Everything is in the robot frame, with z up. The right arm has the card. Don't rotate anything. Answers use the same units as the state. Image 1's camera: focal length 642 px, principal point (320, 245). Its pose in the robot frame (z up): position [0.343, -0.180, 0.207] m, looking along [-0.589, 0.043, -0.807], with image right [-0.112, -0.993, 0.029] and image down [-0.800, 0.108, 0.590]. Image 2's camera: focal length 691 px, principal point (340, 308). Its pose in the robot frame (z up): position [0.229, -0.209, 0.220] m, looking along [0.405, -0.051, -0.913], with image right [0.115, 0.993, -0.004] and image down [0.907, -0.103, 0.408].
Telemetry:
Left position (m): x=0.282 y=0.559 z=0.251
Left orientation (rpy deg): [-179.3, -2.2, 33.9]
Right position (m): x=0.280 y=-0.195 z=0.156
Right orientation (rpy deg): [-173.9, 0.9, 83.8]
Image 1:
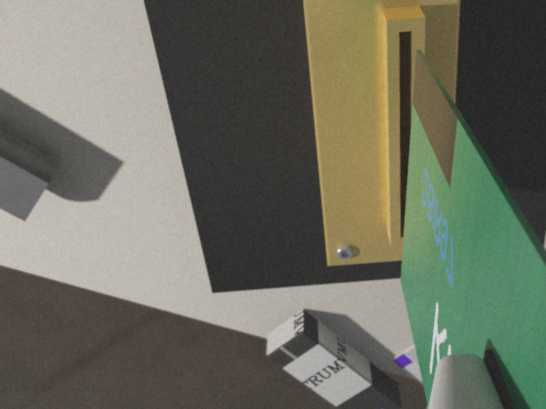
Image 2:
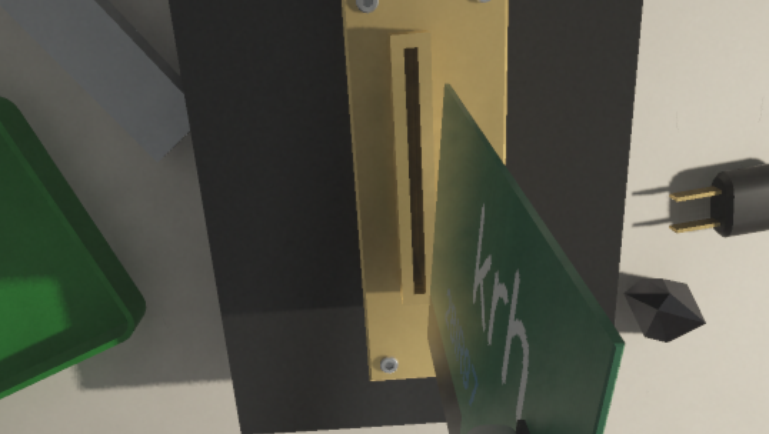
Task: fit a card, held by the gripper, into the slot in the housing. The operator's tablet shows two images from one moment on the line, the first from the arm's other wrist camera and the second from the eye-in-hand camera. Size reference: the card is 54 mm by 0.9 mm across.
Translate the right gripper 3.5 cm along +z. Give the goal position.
x=0.280 y=-0.195 z=0.191
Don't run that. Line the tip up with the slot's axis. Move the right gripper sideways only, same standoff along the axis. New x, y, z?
x=0.276 y=-0.197 z=0.156
